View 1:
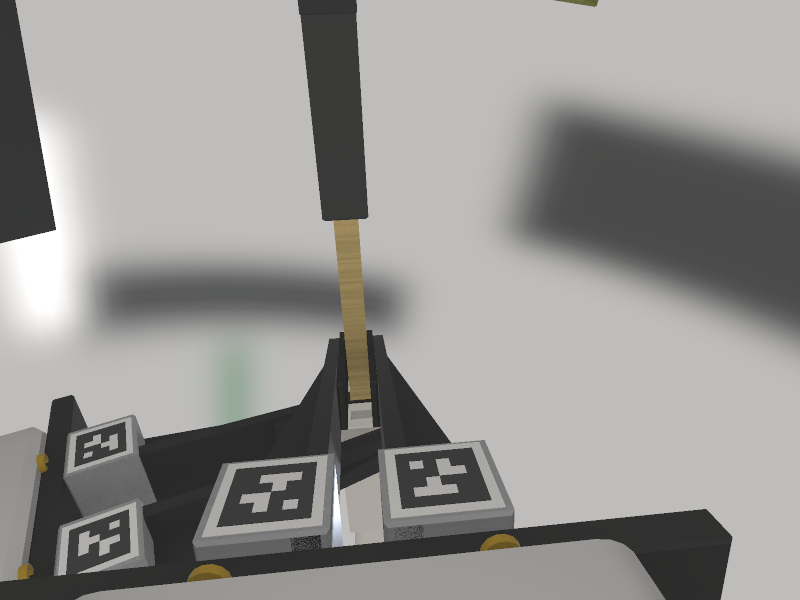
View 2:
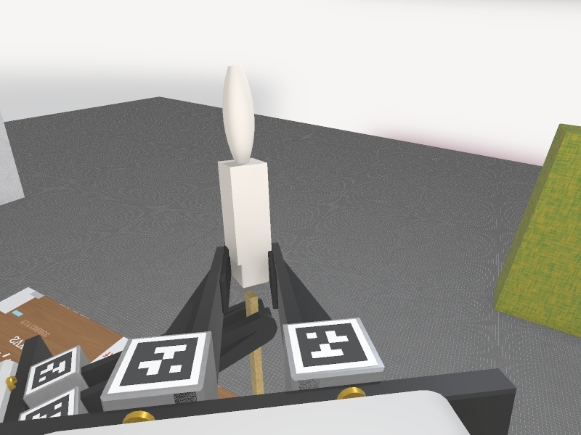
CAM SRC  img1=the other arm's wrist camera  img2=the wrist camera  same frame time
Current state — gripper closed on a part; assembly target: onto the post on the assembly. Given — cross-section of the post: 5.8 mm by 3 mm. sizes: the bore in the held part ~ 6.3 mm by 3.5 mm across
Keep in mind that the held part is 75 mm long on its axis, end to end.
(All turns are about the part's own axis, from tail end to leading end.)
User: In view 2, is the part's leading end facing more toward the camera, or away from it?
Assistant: Away
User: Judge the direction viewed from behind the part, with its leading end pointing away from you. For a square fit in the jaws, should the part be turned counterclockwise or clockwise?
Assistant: Clockwise
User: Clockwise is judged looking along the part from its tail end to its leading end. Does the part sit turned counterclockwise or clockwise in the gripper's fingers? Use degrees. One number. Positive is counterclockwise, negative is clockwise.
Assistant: +21
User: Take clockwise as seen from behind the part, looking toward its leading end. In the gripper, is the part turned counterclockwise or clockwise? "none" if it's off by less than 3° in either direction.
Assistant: Counterclockwise
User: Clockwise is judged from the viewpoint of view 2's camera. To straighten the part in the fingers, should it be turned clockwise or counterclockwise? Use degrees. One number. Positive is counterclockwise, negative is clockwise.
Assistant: -21
